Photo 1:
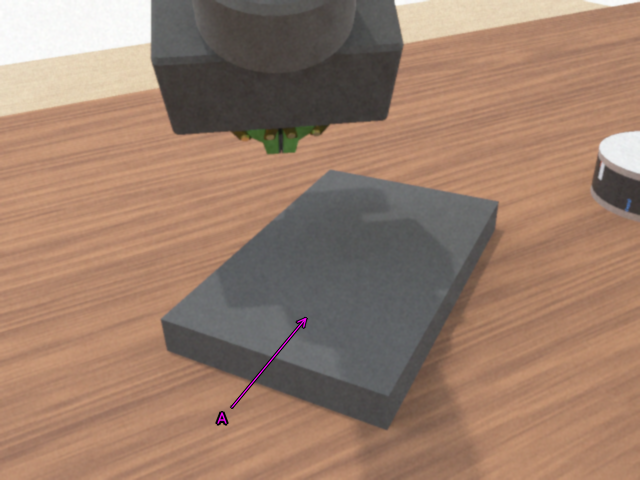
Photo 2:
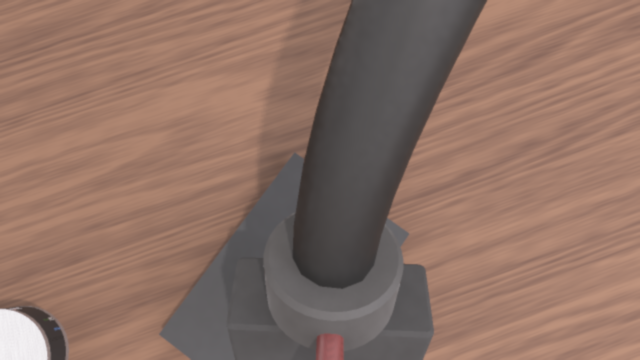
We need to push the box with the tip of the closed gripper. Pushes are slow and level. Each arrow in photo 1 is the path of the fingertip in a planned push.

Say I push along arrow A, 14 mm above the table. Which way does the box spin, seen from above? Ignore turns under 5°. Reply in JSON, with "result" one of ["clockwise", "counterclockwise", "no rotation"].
{"result": "no rotation"}
